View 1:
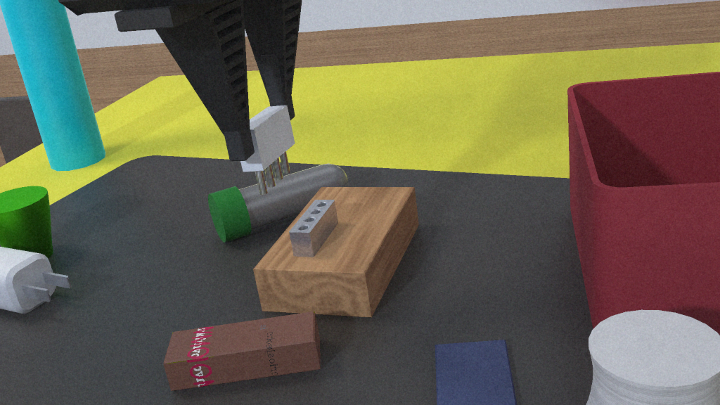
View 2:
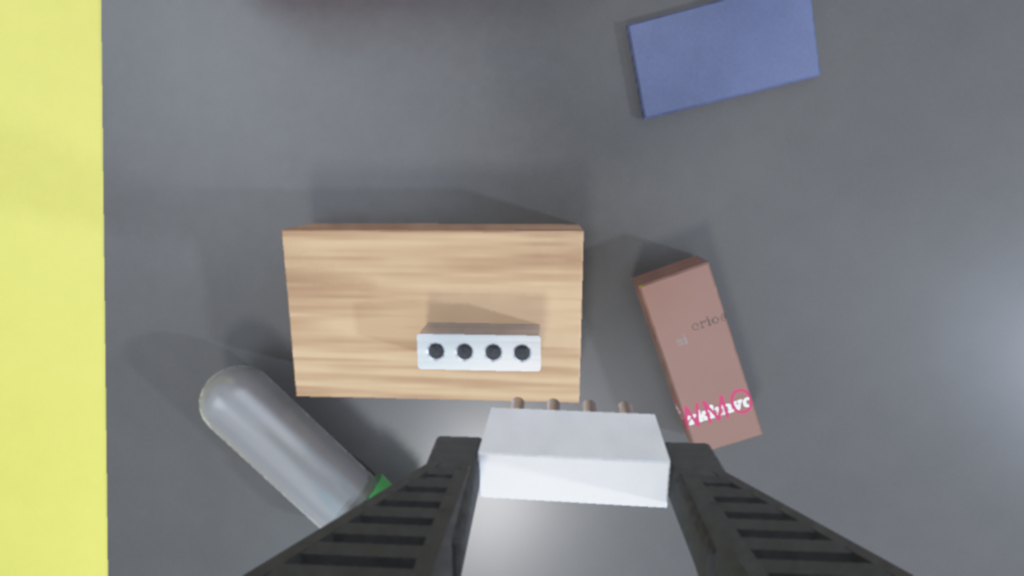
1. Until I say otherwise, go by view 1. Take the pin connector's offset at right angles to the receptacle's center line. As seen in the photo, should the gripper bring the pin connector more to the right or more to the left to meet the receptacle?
It should bring it more to the right.
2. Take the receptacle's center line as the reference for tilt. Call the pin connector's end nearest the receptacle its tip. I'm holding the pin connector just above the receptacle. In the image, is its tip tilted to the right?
Yes
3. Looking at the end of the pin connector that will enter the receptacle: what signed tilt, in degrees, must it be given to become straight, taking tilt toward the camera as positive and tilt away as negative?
-3°
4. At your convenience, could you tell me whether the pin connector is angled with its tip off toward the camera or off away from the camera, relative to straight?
Toward
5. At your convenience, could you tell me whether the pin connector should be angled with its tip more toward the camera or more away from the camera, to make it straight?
Away
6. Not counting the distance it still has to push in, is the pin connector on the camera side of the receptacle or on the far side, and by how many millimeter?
On the camera side, 20 mm.
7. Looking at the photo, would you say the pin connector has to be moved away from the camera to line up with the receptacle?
Yes
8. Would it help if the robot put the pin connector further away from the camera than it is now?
Yes
